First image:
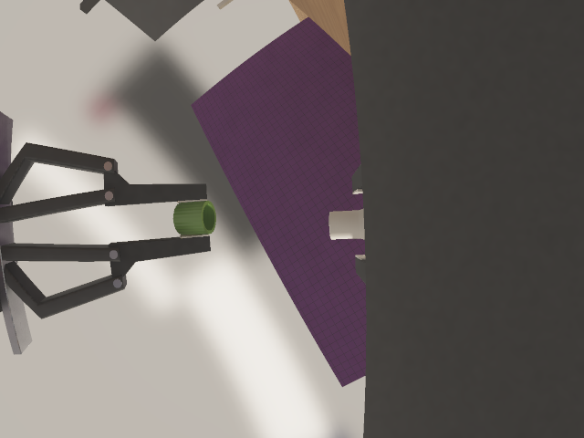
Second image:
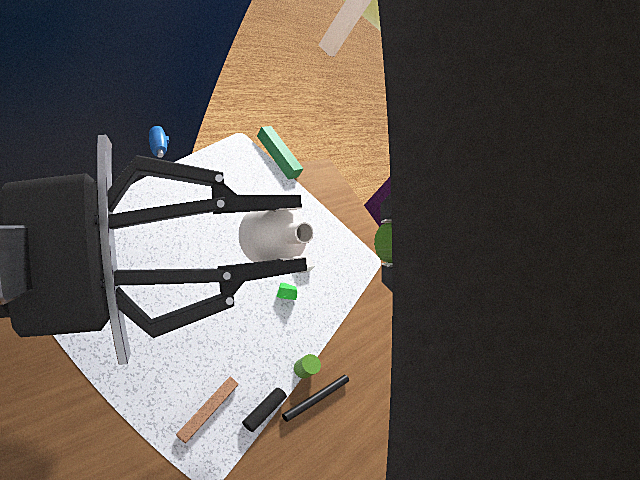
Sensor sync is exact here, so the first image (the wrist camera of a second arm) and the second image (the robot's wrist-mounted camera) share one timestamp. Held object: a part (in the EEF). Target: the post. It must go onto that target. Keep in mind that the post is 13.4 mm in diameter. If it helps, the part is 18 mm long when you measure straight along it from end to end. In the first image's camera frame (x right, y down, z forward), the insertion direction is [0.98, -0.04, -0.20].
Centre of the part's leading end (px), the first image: [209, 217]
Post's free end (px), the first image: [330, 225]
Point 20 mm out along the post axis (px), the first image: [289, 227]
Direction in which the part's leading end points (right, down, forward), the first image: [0.98, -0.04, -0.20]
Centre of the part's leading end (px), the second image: [388, 242]
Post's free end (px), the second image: [304, 232]
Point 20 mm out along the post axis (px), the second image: [323, 231]
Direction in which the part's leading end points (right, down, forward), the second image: [-0.58, 0.02, 0.82]
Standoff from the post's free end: 66 mm
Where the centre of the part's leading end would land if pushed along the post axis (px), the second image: [310, 243]
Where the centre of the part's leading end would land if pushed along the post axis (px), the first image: [330, 211]
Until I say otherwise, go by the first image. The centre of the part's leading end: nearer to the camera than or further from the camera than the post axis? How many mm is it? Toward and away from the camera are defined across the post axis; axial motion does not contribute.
3 mm further
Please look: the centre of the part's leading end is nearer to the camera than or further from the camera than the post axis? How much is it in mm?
3 mm further
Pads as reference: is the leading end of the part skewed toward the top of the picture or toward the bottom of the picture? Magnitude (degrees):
0°
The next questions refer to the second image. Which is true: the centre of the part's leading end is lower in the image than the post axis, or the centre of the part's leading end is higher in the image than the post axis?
Lower
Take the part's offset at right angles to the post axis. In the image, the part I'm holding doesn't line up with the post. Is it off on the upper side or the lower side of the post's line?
lower
